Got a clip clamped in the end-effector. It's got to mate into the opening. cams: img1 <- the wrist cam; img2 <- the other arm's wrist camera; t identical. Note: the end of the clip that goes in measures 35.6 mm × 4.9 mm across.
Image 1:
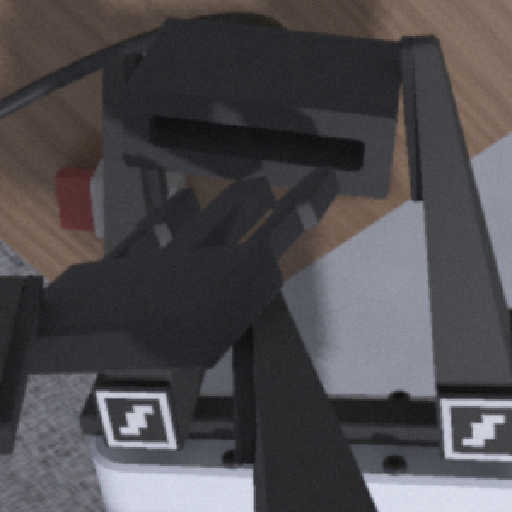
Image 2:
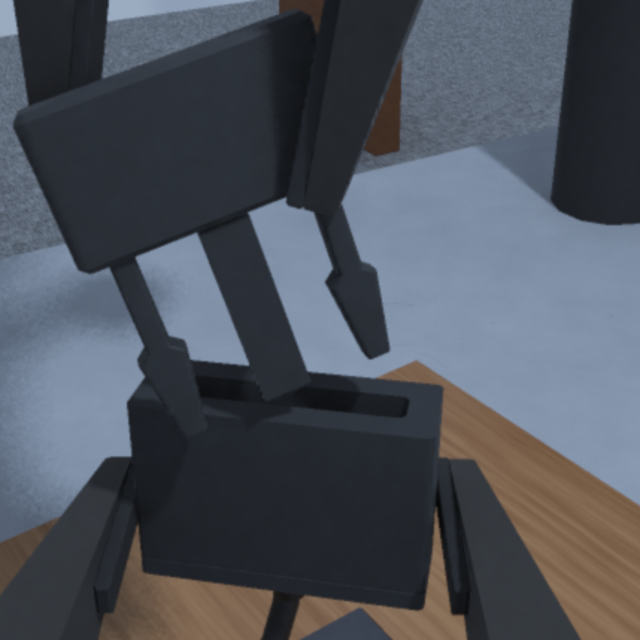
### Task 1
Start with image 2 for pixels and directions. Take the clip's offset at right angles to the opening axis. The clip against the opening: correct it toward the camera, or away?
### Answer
away
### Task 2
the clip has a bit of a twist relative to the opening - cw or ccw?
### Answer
ccw
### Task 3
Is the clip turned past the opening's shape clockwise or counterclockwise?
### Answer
counterclockwise
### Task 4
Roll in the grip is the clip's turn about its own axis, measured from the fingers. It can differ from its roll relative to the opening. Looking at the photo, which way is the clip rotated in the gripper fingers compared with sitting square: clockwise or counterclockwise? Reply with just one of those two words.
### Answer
counterclockwise
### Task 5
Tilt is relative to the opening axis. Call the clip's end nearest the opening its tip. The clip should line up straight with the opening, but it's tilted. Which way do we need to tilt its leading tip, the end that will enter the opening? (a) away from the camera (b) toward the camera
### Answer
a
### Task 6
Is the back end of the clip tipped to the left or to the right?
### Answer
left
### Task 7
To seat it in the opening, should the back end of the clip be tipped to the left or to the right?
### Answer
right
